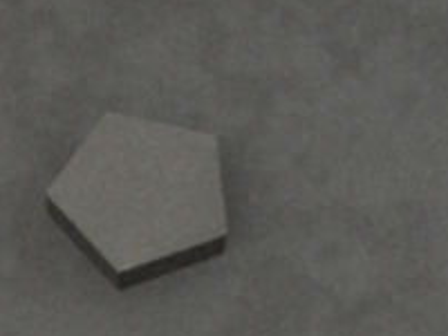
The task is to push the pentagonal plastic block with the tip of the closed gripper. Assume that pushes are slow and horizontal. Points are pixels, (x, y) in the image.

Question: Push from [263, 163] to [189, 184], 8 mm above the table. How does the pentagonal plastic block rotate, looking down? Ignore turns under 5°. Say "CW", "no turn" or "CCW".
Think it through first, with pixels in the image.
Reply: In the image, it goes mostly left.
The center of mass is at [142, 198].
The push's line passes through the center of mass.
Pushing left, through the center of mass, slides it with almost no turn.
Answer: no turn
